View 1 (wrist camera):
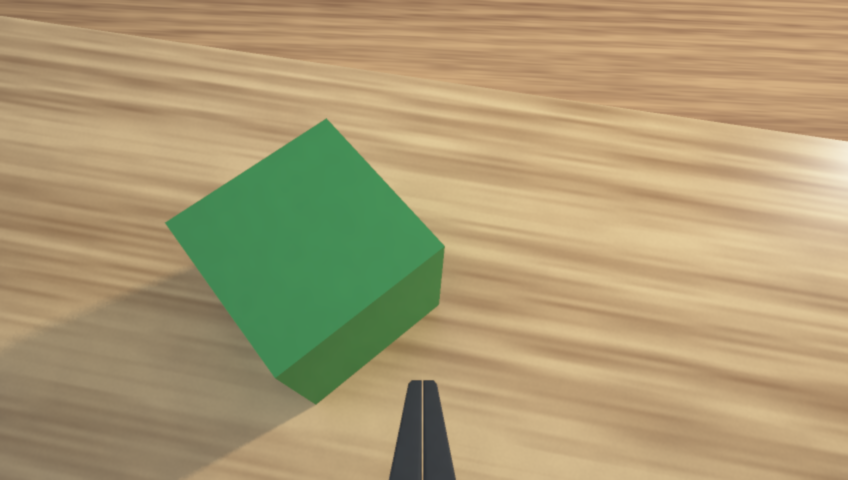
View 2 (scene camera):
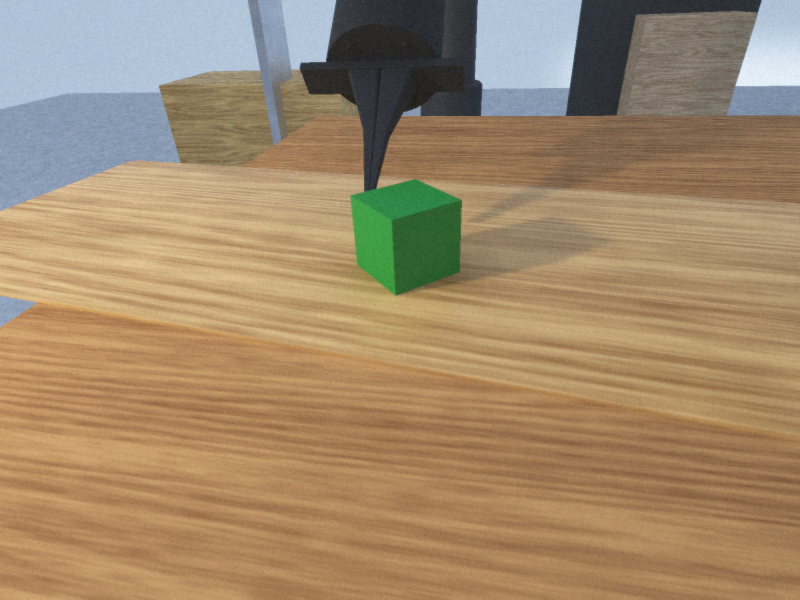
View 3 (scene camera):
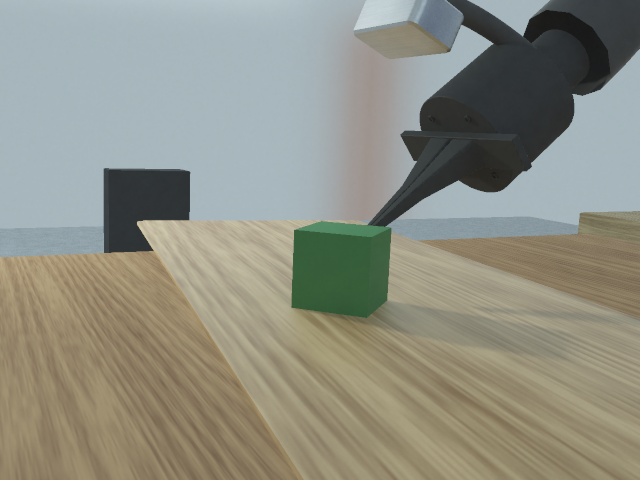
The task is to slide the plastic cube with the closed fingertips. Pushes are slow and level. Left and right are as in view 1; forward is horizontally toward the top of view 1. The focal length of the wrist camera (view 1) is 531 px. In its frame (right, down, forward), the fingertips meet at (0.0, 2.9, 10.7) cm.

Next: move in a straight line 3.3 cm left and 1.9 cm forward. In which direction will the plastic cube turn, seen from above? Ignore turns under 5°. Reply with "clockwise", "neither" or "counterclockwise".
clockwise

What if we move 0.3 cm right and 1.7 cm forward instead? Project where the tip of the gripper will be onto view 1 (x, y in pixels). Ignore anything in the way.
(438, 305)

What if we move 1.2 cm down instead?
(422, 393)
